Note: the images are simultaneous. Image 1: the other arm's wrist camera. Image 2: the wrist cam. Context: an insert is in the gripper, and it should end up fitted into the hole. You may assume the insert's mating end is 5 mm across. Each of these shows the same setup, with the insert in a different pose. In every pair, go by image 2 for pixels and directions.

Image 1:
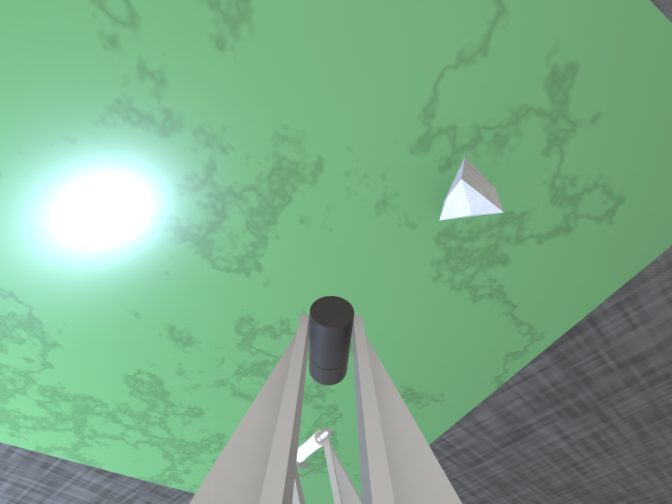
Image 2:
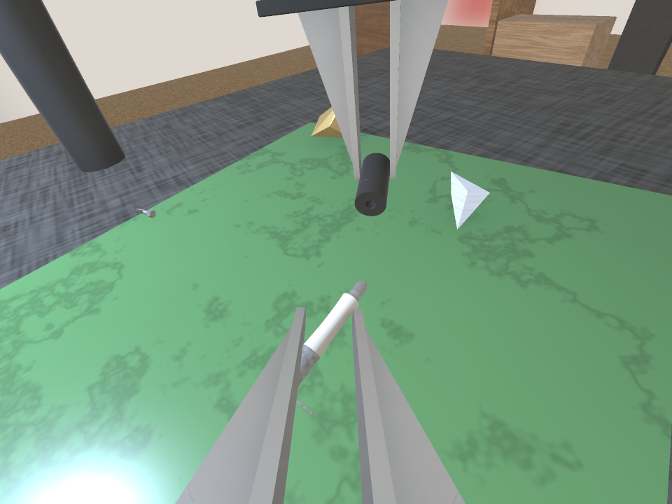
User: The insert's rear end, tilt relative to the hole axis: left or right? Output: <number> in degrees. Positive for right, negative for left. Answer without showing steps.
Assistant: -26

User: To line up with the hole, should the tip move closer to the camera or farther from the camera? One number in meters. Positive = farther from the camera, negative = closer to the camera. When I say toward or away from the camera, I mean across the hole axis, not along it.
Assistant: 0.0024

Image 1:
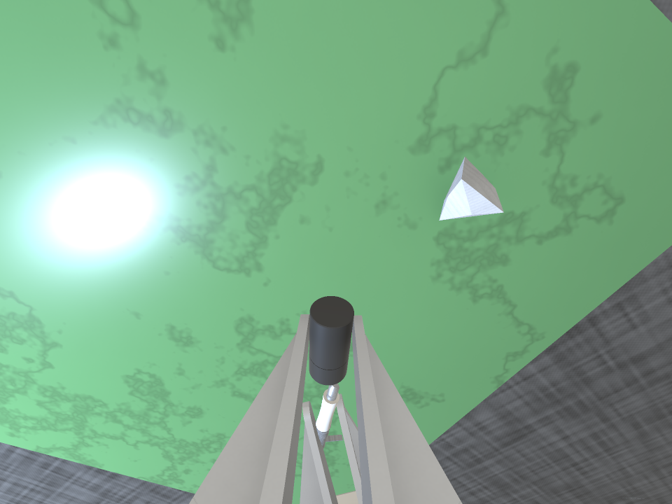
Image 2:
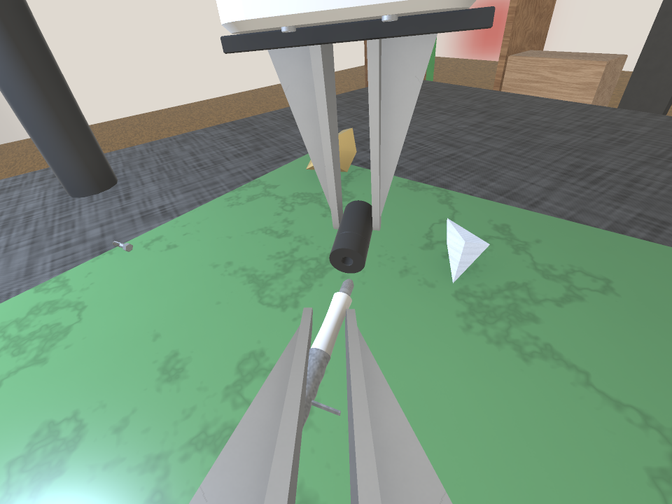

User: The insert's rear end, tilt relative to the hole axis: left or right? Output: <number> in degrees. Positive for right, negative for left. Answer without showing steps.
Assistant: -7

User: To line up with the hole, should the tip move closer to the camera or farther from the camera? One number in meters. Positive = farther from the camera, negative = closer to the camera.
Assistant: 0.0013

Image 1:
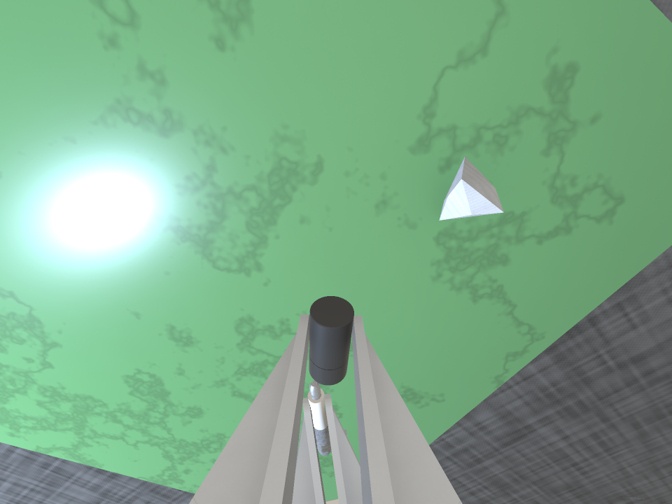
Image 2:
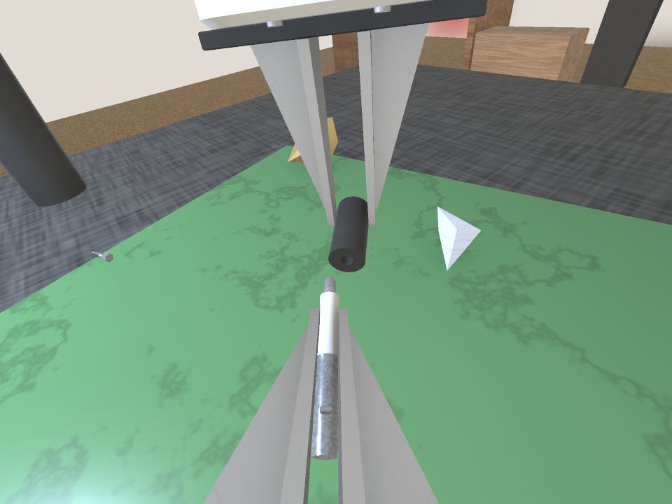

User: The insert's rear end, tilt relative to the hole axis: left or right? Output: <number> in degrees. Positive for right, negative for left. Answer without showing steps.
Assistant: 6

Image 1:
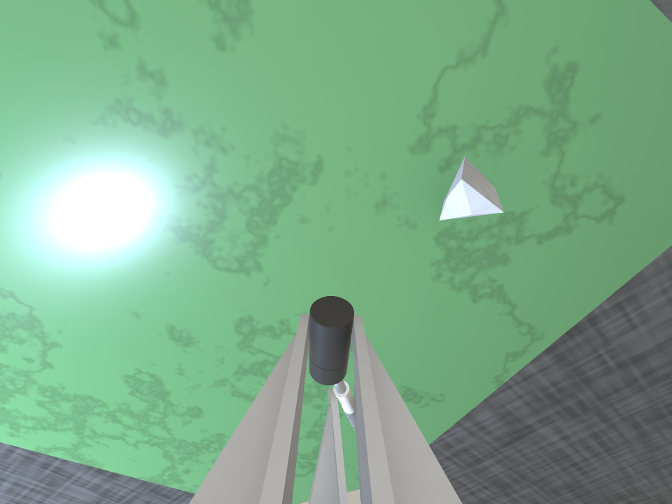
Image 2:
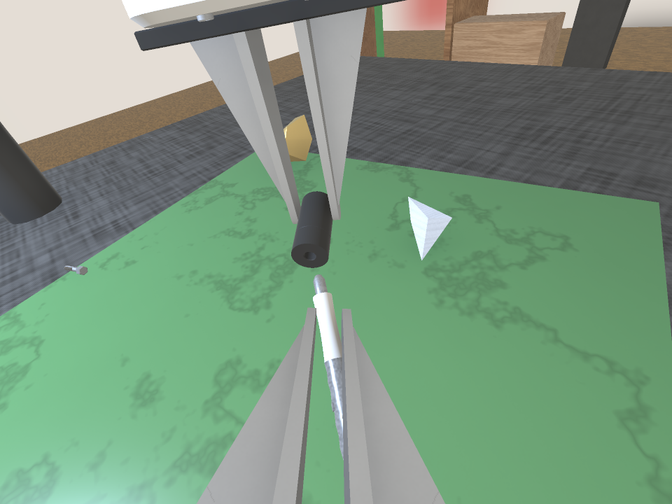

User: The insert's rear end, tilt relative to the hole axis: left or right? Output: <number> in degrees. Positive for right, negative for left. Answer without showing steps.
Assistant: 17

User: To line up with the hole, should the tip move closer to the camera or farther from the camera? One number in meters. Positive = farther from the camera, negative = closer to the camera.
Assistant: 0.0008

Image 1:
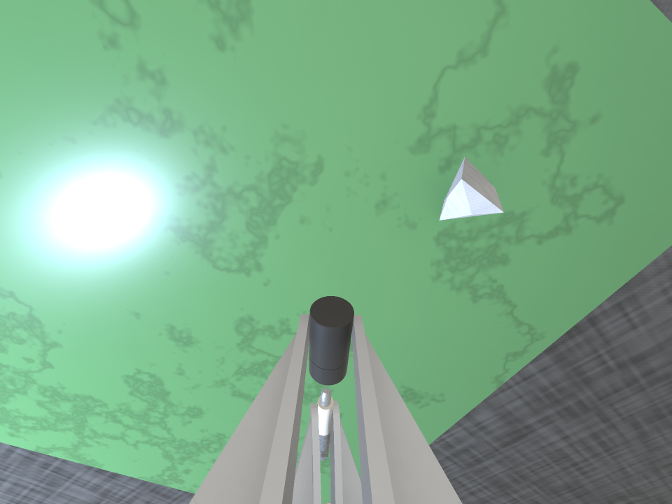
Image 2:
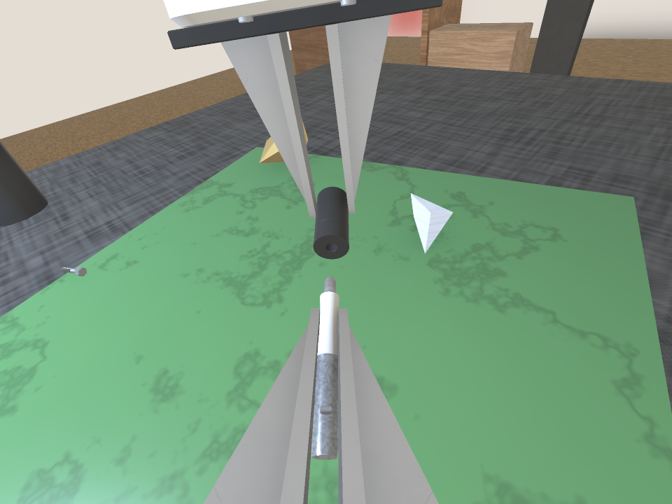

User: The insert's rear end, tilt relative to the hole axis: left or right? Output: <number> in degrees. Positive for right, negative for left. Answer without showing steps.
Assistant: 0

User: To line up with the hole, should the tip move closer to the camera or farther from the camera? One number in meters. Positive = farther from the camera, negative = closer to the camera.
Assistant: 0.0000

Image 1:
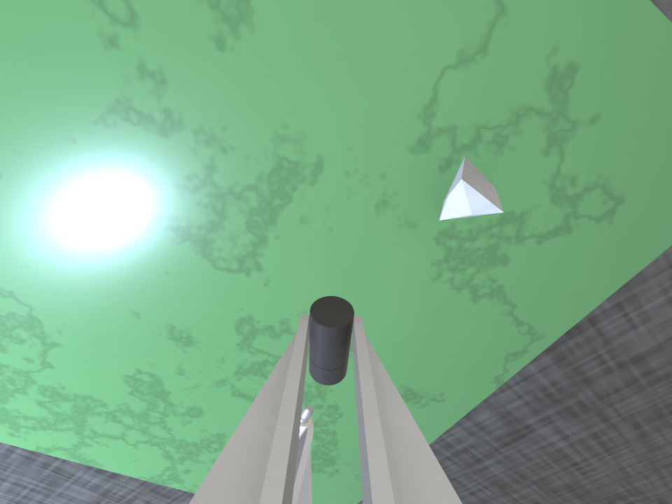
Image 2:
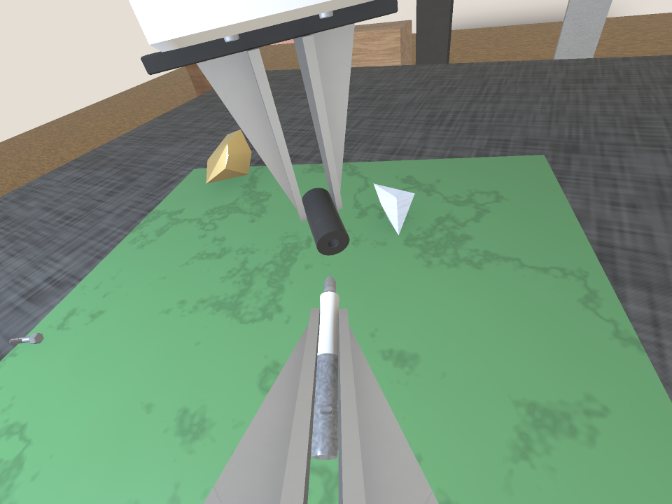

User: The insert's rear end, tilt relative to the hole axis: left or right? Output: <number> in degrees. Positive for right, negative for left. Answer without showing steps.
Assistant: -17

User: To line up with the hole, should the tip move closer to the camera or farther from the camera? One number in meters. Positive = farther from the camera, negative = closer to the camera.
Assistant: 0.0060
